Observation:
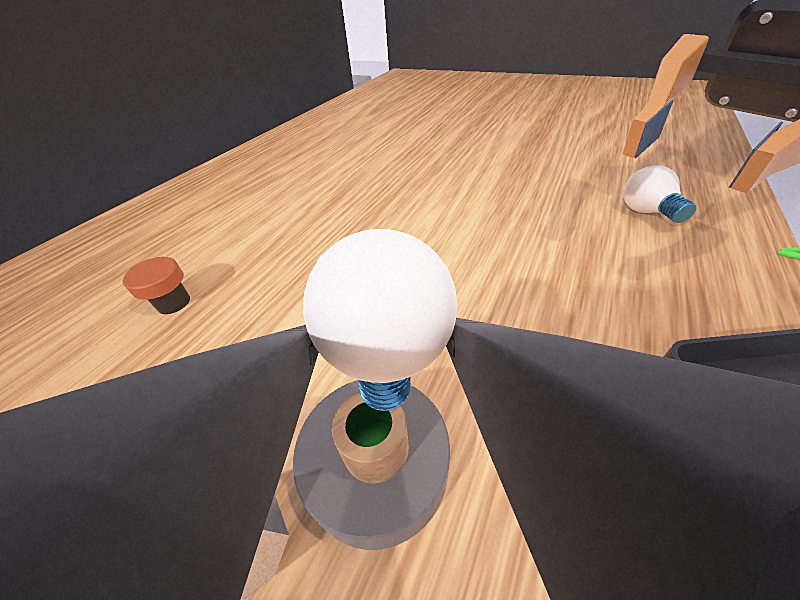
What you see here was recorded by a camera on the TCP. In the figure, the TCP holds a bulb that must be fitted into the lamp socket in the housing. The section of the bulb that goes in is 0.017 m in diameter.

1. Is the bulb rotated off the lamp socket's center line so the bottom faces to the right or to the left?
Left

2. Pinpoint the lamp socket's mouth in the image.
(368, 423)

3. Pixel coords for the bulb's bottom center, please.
(385, 388)

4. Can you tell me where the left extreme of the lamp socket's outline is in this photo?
(345, 429)

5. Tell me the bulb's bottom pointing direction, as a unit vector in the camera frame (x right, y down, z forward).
[-0.01, 0.71, 0.70]

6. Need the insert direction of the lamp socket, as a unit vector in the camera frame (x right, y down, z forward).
[0.06, 0.71, 0.71]

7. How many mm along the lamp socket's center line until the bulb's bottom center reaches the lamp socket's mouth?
21 mm

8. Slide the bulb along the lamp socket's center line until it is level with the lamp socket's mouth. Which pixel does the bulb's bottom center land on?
(390, 417)
